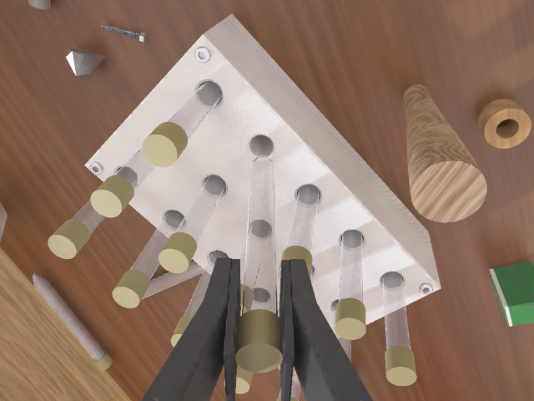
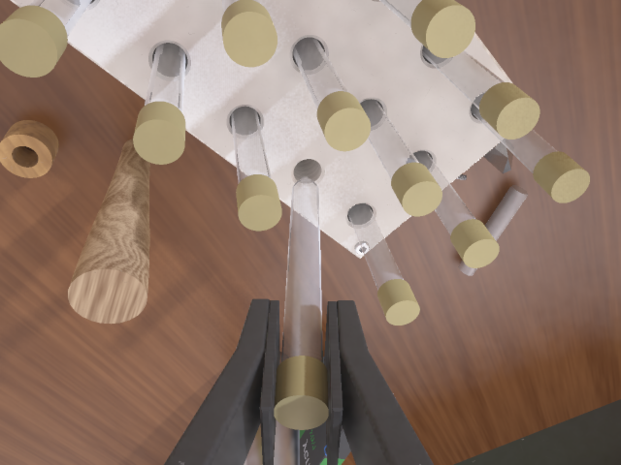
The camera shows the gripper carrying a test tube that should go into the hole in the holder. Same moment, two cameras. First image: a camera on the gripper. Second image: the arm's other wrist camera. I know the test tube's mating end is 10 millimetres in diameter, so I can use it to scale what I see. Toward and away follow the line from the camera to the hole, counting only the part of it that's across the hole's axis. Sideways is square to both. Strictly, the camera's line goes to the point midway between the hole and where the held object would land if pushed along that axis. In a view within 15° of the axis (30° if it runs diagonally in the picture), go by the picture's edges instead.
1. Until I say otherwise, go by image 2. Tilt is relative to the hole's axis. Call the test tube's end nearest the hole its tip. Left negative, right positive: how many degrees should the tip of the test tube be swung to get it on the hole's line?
-9°

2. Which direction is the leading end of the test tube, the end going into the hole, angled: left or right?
right

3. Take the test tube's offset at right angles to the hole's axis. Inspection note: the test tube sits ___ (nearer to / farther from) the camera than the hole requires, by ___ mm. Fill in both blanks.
Nearer to, 2 mm

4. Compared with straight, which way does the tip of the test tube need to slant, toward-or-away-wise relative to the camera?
Toward the camera

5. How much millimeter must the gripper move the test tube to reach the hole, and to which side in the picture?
2 mm to the right

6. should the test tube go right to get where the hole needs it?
yes

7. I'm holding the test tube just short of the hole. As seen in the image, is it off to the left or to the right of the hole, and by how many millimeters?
To the left, 2 mm
